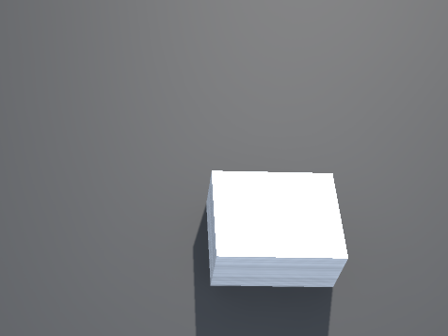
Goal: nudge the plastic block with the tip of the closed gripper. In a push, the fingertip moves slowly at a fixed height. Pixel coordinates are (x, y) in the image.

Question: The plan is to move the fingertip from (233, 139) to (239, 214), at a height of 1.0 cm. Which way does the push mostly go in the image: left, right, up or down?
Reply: down

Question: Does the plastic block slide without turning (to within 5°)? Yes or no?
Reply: No
